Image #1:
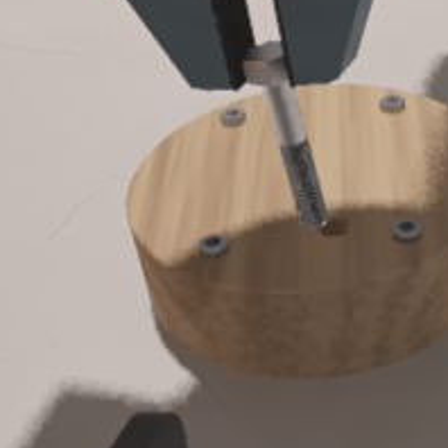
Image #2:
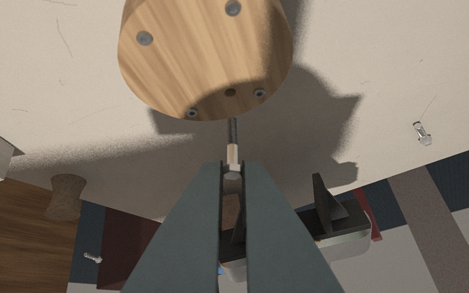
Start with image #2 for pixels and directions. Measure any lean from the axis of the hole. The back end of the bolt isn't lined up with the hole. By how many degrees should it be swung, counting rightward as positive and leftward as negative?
+7°

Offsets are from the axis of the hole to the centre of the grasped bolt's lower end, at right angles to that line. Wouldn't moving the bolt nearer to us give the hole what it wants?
Yes

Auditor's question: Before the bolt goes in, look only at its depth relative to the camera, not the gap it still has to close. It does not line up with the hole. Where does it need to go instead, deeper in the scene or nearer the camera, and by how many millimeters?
Nearer the camera, 9 mm

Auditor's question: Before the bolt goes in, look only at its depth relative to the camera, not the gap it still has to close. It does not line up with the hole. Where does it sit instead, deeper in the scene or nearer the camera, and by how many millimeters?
Deeper in the scene, 9 mm
